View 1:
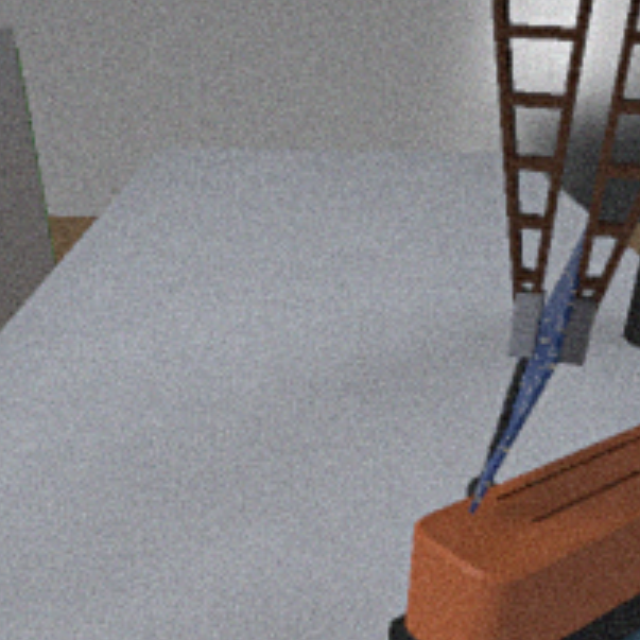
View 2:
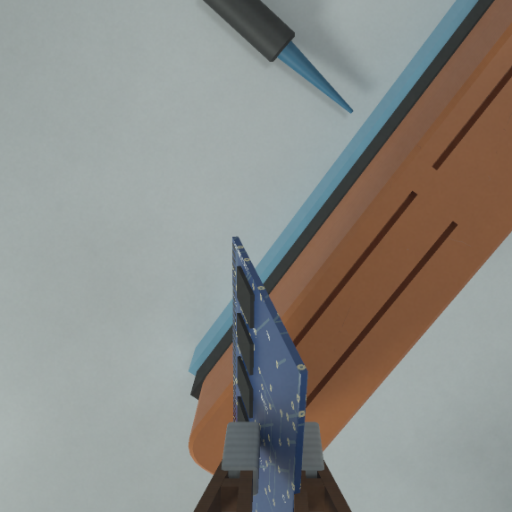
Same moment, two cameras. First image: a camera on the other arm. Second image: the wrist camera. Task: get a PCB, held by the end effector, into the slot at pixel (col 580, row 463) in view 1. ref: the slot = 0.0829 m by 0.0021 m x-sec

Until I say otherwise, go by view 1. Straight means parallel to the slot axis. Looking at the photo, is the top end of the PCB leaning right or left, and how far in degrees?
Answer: Right, 16°

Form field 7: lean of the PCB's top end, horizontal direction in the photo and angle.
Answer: Right, 16°

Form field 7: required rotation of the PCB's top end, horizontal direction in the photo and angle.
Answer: Left, 16°

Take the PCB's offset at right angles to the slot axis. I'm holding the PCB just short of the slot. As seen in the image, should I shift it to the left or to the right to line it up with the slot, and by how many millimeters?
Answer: To the right, 28.9 mm

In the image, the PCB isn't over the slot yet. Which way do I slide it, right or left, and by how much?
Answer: Right, 28.9 mm

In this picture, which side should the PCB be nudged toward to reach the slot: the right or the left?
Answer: It should be nudged toward the right.

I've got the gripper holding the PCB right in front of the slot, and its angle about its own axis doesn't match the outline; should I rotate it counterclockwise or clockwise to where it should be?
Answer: Rotate it 36° clockwise.

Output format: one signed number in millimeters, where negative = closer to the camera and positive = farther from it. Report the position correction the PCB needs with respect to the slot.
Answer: 13.9

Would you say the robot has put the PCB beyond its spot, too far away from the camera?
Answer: No

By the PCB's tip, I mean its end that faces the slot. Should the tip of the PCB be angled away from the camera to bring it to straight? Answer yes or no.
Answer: no
